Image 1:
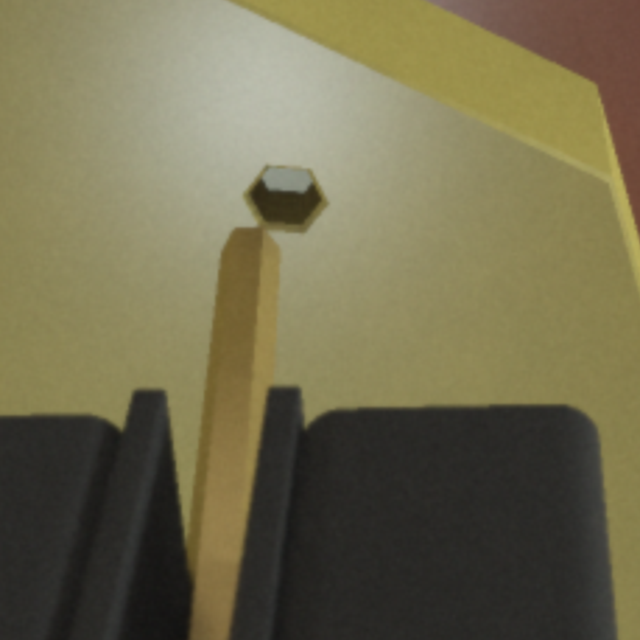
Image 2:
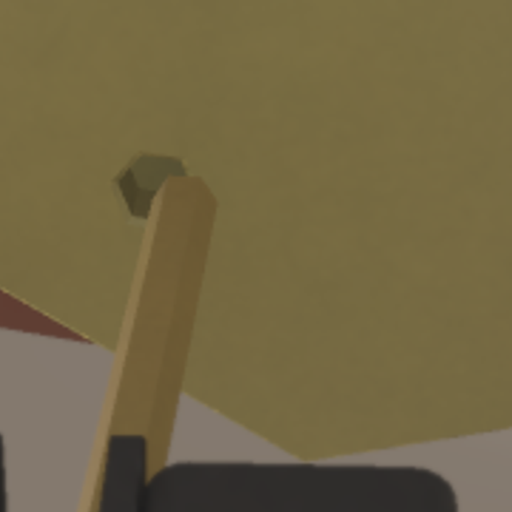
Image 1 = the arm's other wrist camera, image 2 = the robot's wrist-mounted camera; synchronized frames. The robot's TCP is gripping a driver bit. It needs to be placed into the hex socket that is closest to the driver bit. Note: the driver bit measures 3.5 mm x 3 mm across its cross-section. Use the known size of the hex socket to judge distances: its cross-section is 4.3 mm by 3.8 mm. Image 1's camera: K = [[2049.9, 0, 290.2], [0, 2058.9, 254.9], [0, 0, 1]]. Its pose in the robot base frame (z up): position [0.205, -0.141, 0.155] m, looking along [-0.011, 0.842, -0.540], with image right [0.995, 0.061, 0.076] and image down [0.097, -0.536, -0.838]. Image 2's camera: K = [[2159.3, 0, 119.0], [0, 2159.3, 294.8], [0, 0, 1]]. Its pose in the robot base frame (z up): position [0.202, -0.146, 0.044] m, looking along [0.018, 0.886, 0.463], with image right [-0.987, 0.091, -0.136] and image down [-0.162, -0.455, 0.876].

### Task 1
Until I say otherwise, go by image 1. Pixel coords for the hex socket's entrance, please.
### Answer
(285, 199)
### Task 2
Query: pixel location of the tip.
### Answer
(250, 249)
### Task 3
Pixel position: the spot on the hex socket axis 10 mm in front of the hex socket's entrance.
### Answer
(277, 294)
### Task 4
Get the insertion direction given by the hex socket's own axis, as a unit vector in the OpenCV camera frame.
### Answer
[0.04, -0.54, 0.84]
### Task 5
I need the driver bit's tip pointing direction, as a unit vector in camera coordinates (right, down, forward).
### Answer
[0.02, -0.42, 0.91]
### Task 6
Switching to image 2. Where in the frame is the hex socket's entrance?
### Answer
(155, 191)
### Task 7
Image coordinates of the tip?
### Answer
(185, 198)
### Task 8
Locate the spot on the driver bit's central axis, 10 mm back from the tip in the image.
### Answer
(162, 305)
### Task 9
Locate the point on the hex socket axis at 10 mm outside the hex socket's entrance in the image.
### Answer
(136, 272)
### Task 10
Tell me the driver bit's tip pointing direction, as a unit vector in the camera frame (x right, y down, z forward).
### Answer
[0.14, -0.57, 0.81]
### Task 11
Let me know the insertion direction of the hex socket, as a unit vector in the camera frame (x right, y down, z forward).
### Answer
[0.11, -0.45, 0.89]
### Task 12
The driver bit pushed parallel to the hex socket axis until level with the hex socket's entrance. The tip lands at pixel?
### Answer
(190, 172)
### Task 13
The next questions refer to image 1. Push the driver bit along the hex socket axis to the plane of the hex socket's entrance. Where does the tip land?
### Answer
(254, 218)
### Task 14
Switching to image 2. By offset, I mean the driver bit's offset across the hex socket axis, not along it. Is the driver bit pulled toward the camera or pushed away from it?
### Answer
pulled
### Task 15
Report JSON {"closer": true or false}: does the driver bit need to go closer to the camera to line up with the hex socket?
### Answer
{"closer": false}
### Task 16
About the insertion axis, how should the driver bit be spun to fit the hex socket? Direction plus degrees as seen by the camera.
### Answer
CW 9°
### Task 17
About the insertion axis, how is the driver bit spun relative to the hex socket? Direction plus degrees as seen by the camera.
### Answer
CCW 9°
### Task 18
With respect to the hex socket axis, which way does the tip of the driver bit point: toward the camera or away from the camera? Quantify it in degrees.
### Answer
8 deg toward
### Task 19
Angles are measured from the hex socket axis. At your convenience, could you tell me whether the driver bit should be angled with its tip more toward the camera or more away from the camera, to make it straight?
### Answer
Away
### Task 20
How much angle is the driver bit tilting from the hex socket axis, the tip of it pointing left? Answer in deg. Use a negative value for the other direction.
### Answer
0
